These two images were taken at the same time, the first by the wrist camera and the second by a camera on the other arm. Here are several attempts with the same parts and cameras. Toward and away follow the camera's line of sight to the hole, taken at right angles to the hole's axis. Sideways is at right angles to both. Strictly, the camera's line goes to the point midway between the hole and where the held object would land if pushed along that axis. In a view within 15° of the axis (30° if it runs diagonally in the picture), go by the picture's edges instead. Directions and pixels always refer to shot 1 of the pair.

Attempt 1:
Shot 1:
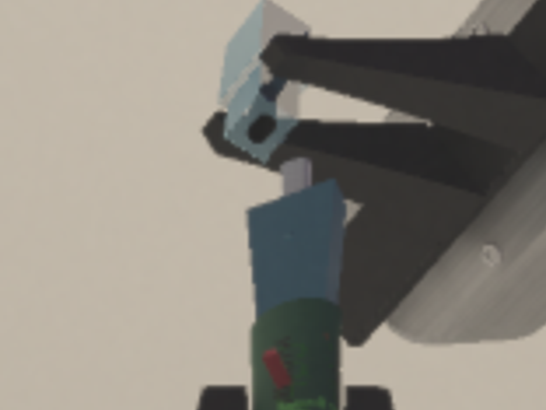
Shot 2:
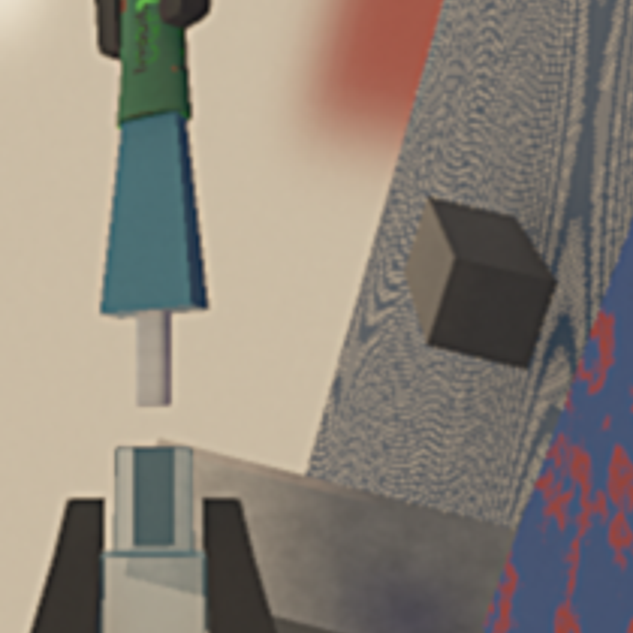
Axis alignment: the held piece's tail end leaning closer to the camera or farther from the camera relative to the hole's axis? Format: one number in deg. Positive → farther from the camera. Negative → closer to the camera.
0

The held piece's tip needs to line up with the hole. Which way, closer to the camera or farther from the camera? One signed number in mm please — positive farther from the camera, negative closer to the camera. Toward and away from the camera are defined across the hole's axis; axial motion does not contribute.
-4.2

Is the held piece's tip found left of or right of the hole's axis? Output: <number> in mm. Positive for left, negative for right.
-6.2
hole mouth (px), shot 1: (261, 129)
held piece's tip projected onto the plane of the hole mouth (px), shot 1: (296, 151)

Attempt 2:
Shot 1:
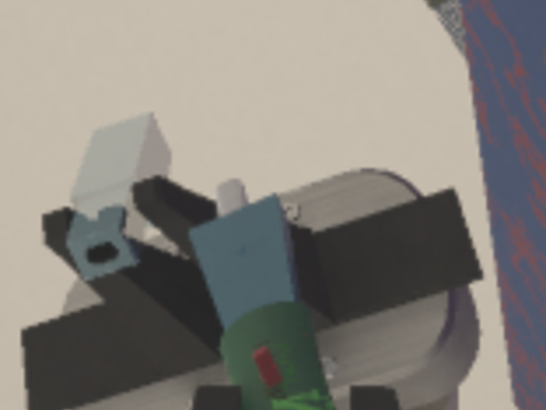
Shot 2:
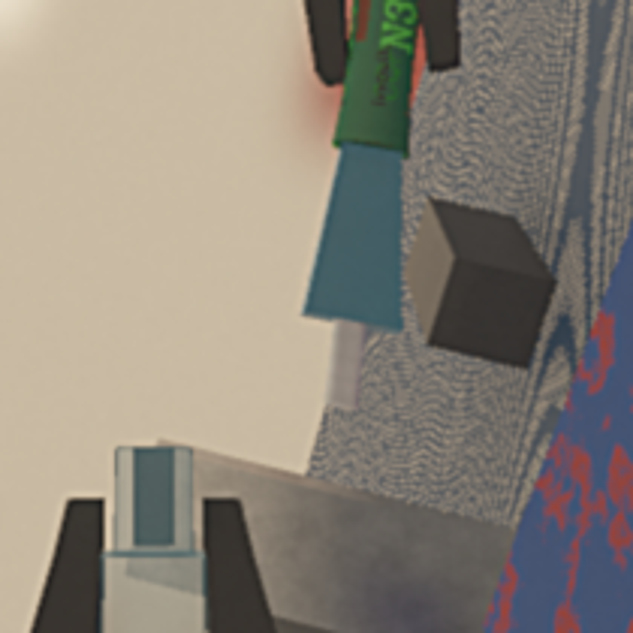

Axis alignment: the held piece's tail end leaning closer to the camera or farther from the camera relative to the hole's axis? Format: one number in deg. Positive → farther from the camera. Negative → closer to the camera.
-6

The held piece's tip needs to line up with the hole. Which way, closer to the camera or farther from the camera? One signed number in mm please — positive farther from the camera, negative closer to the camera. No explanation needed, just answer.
21.9

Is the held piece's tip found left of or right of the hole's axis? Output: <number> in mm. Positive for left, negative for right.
-19.7
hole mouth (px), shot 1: (101, 253)
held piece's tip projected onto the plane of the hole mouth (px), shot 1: (230, 170)

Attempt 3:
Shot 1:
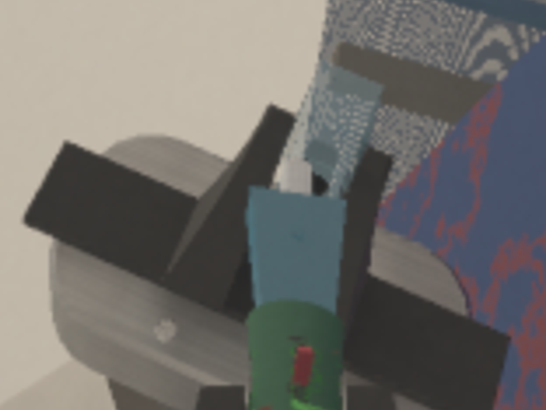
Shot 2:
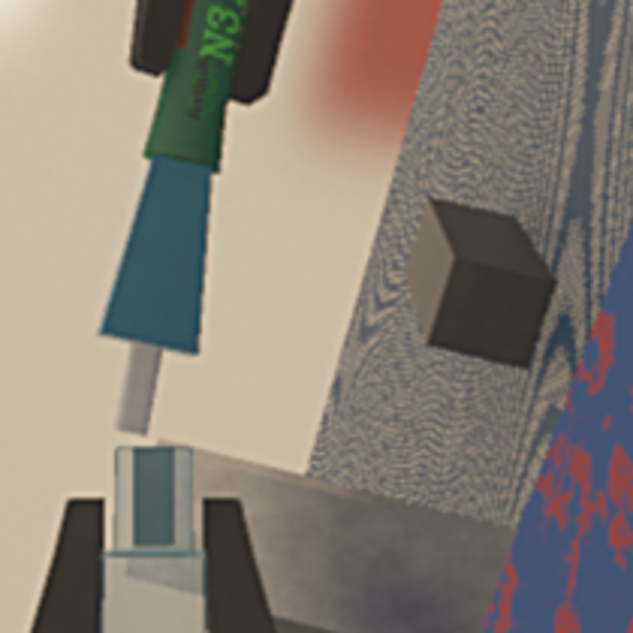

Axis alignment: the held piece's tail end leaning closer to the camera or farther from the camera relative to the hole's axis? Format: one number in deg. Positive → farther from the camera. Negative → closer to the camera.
1

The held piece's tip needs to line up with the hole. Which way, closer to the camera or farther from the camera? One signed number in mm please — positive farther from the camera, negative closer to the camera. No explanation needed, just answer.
2.8

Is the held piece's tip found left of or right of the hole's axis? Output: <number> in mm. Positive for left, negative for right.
3.4
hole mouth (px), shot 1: (311, 183)
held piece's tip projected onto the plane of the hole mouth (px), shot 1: (298, 161)

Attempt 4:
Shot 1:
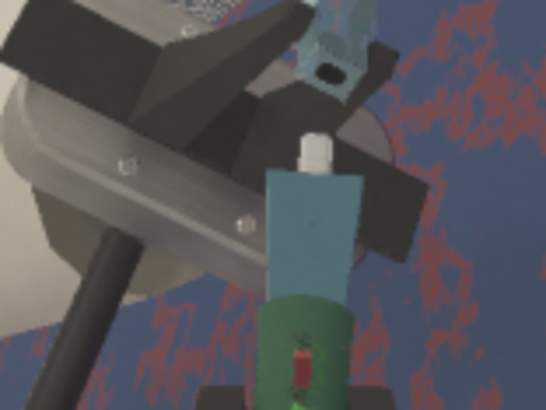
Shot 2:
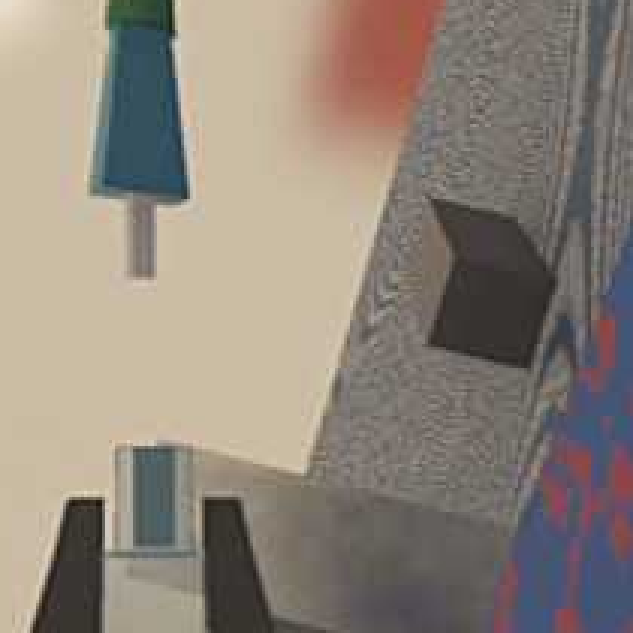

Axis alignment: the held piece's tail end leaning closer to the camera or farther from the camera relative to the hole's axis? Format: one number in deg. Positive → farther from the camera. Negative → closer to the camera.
0

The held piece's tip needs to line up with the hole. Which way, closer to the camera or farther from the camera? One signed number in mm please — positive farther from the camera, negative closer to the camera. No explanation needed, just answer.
1.3

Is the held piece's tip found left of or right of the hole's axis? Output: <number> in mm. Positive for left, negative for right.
1.9
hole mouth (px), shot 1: (331, 74)
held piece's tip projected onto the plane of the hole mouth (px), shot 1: (321, 68)

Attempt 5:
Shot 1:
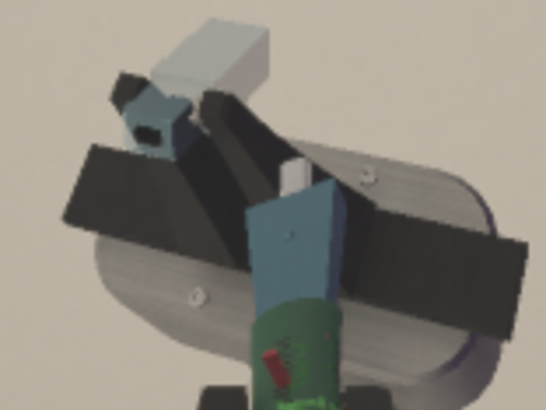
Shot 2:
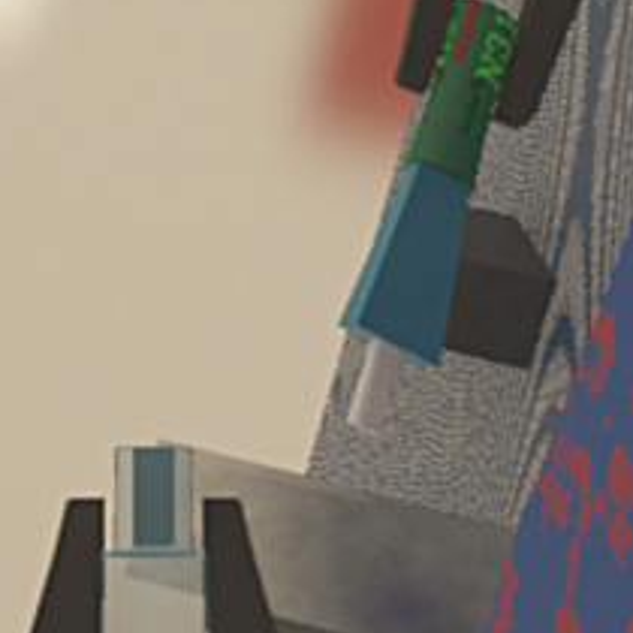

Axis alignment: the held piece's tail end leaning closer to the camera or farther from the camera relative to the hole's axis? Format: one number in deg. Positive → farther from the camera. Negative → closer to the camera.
-15

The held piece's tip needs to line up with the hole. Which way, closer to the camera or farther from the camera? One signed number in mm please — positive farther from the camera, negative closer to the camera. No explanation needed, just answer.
20.1

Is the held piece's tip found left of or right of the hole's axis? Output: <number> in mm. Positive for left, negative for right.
-23.1
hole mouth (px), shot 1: (148, 136)
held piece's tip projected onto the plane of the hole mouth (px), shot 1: (301, 159)
